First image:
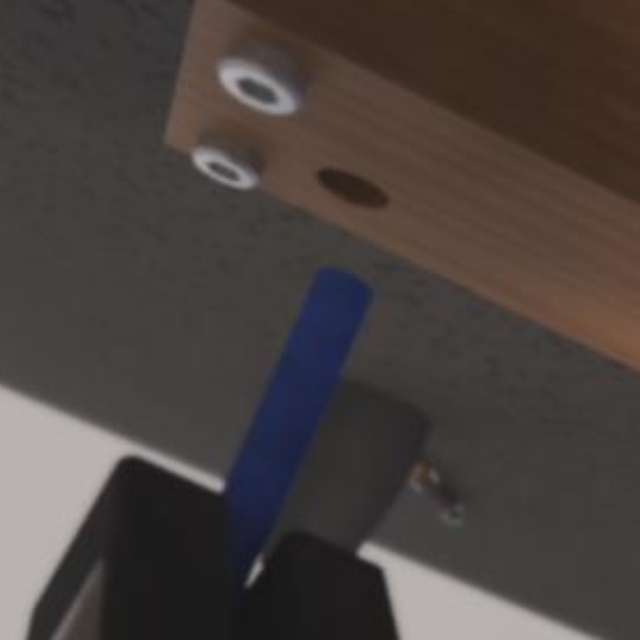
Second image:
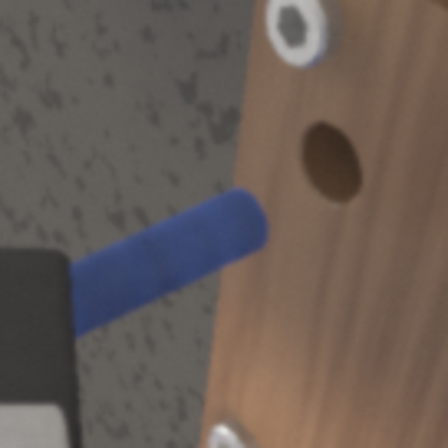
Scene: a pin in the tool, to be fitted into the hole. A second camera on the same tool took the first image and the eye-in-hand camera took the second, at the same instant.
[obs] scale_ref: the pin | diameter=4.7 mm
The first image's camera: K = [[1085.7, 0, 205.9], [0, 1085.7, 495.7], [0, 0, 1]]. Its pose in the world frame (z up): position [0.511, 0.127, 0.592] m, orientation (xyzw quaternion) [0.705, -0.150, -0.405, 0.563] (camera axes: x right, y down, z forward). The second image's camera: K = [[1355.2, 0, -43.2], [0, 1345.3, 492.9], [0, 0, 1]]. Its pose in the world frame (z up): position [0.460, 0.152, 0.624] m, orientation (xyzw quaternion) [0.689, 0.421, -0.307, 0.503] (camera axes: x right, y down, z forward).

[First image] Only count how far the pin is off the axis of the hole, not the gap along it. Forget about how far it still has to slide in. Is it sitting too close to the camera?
No
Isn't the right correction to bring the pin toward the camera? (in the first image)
Yes
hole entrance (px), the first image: (352, 190)
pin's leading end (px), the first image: (346, 281)
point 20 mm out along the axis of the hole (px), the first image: (247, 430)
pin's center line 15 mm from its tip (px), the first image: (268, 459)
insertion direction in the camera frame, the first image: [0.40, -0.91, 0.04]
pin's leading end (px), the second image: (246, 219)
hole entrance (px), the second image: (329, 165)
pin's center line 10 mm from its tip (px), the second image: (131, 273)
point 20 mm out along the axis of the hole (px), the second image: (96, 274)
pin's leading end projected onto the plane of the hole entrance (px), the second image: (314, 187)
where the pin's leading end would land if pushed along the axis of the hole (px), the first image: (378, 207)
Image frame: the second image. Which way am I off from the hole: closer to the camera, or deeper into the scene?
Deeper into the scene.
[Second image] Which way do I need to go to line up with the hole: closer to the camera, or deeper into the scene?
Closer to the camera.
